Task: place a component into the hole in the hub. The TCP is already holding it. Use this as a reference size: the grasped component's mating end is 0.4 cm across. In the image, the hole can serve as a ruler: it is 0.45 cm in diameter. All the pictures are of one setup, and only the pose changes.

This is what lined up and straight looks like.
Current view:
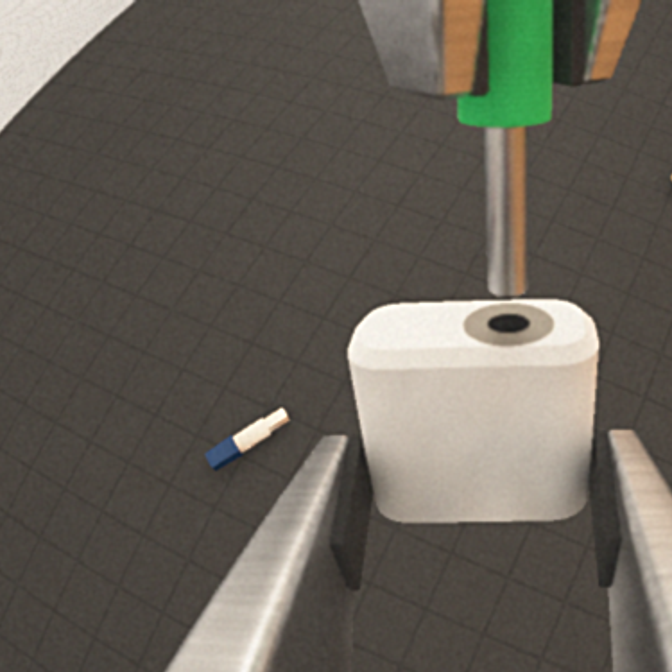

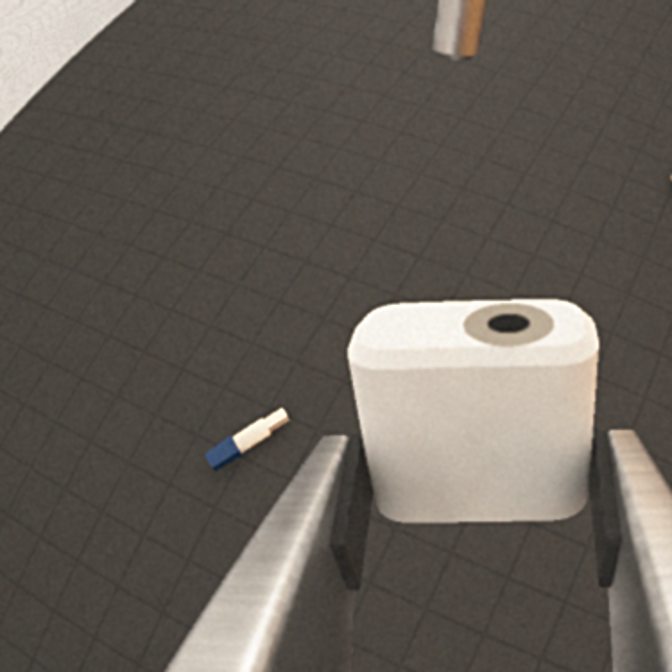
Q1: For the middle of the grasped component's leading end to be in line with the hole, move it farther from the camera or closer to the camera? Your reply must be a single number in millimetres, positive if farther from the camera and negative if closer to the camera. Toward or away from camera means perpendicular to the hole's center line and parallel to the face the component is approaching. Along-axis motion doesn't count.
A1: +0.6
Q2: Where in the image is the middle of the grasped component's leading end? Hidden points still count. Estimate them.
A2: [454, 56]

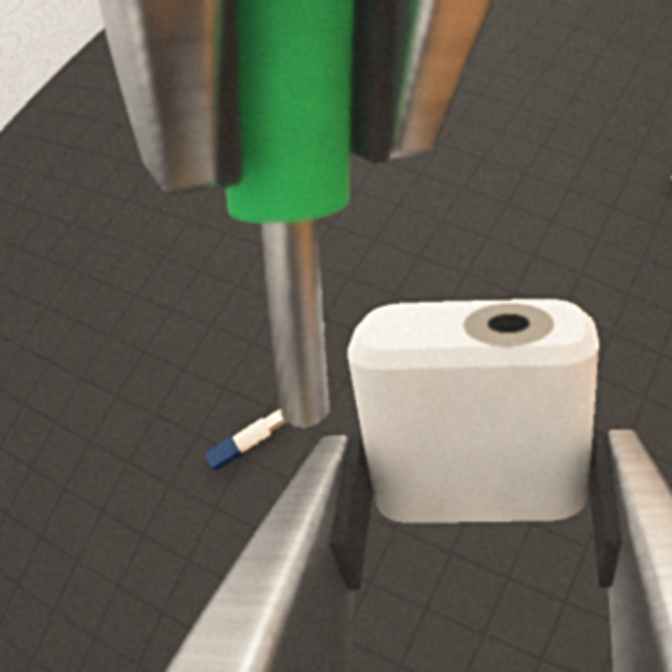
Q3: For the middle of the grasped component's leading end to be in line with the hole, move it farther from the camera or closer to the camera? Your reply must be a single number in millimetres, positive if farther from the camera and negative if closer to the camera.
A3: +16.3
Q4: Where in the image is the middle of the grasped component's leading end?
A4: [305, 416]

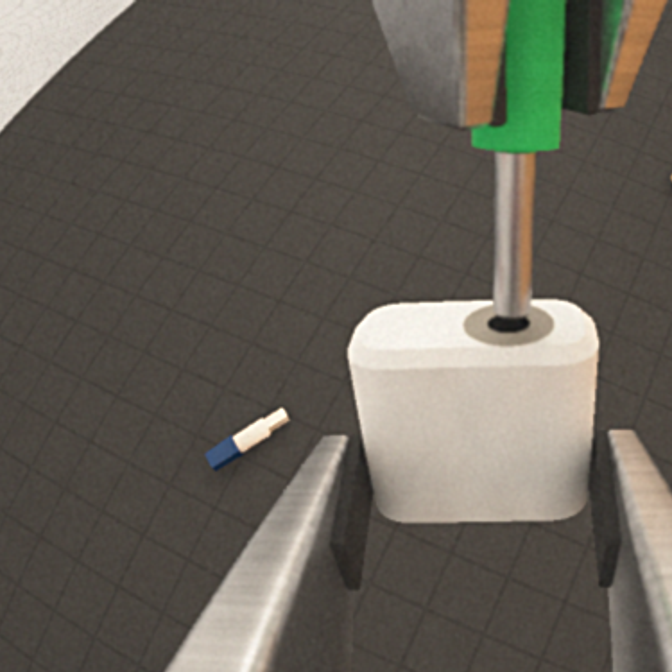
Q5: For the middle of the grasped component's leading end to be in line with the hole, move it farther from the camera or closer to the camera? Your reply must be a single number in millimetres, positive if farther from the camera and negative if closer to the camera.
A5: -1.3
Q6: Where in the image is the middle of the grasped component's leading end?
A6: [512, 315]
